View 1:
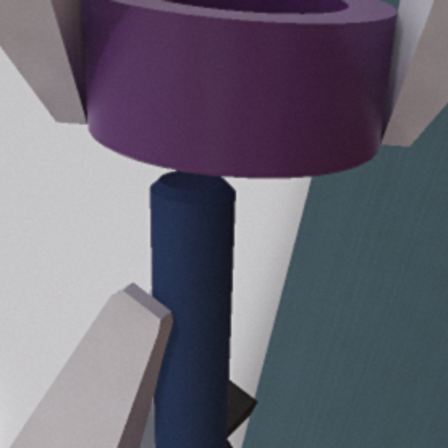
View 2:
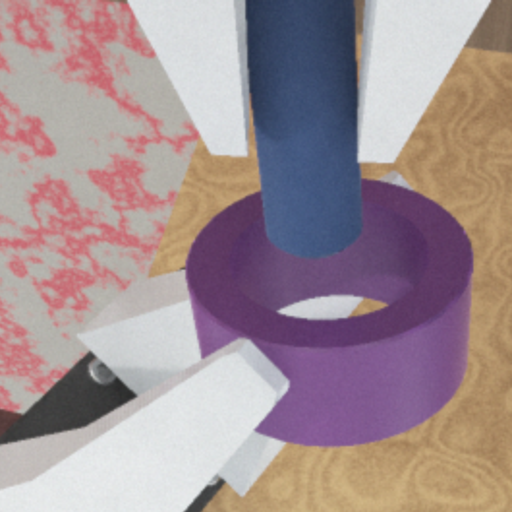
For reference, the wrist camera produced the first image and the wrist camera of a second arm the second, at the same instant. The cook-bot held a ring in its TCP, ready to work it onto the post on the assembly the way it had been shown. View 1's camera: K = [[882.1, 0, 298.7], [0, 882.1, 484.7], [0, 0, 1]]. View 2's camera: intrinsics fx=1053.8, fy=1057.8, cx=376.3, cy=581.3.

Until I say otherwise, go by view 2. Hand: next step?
Move the ring 4 mm toward the camera. Then slide it straight on.
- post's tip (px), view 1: (193, 180)
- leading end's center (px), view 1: (235, 135)
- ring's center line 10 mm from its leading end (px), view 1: (239, 29)
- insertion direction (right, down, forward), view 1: [-0.08, 0.81, 0.58]
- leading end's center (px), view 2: (329, 255)
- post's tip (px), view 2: (315, 236)
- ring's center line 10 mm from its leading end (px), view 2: (334, 332)
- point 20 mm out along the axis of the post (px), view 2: (327, 391)
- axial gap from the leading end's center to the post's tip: 5 mm
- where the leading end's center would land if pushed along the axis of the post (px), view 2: (326, 209)
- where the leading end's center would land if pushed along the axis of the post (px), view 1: (234, 186)
